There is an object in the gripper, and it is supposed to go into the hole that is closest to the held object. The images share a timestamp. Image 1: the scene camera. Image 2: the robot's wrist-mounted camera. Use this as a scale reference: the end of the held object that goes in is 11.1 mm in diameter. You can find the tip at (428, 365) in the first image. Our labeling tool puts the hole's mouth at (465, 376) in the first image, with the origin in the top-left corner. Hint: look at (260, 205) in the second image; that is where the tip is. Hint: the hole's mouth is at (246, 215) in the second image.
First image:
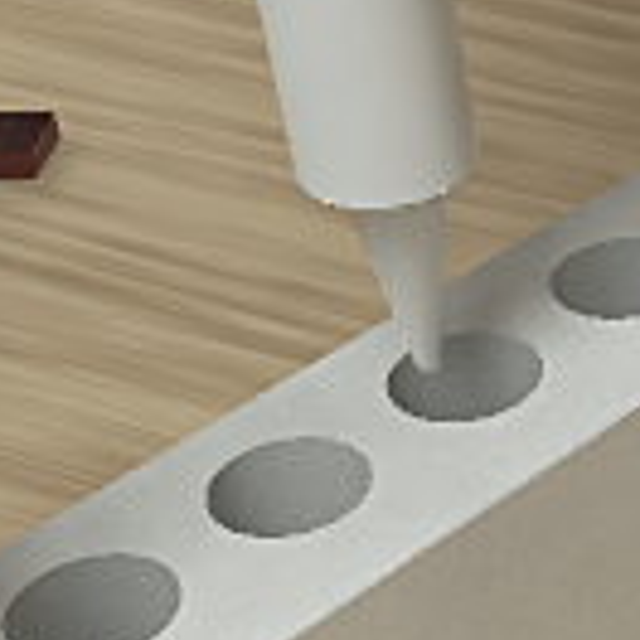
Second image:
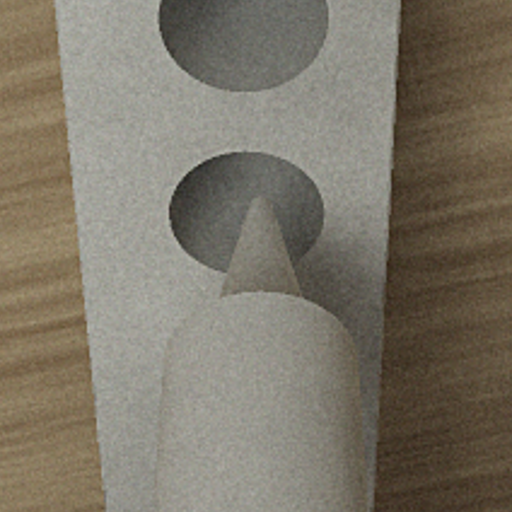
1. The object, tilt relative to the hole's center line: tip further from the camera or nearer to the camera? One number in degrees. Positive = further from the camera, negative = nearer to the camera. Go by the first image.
0.0
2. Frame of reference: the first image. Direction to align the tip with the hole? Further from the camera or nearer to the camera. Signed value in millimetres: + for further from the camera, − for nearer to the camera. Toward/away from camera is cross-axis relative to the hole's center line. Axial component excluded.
0.7
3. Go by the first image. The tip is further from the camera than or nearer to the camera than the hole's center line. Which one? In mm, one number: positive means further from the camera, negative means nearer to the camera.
-0.7
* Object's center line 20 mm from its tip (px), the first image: (396, 200)
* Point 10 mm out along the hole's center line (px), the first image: (450, 297)
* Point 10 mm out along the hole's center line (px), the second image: (246, 274)
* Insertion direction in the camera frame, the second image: [0.00, -0.63, 0.78]
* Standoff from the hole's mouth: 2.6 mm
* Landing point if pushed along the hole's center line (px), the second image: (260, 190)
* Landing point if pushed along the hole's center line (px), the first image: (432, 385)
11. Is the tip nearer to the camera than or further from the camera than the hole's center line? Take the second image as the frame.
Nearer
